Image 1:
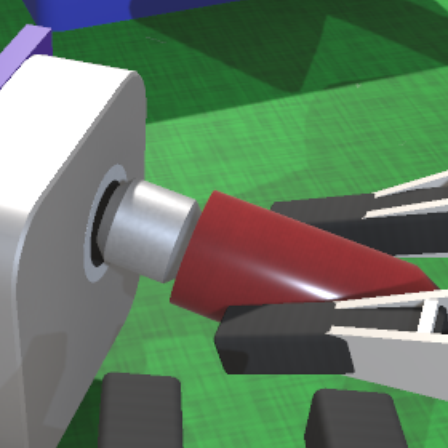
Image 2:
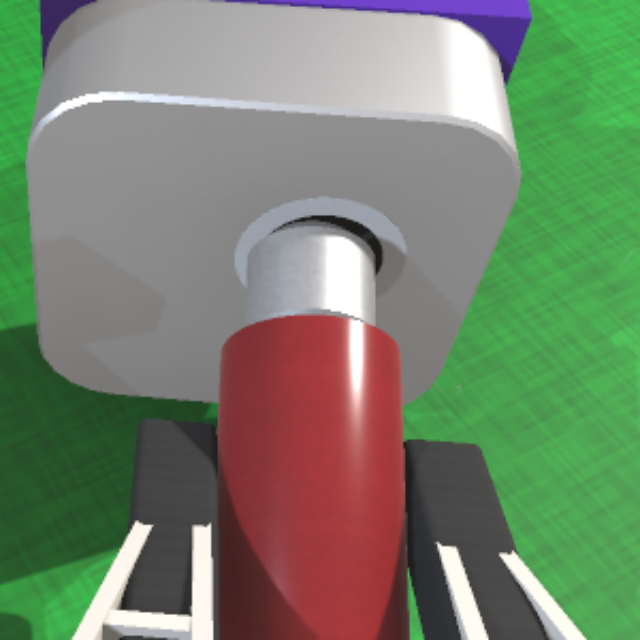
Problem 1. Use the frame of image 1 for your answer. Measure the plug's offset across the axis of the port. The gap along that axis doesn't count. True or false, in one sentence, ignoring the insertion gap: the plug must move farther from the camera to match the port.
True, it must move farther from the camera.
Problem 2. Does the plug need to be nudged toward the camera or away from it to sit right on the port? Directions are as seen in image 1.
Away from it
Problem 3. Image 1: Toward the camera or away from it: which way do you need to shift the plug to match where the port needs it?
Away
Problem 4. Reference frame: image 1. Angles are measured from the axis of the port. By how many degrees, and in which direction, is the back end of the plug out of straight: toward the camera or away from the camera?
7°, away from the camera
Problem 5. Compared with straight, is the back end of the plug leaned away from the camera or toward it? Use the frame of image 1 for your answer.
Away from the camera
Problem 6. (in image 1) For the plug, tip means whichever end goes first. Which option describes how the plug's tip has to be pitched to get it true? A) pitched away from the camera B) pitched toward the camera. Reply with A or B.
A
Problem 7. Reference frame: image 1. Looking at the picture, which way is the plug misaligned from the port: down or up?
Up
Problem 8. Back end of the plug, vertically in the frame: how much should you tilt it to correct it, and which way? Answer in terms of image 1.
8°, up
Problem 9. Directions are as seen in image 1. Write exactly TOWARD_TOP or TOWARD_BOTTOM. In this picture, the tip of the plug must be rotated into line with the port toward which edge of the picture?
TOWARD_BOTTOM
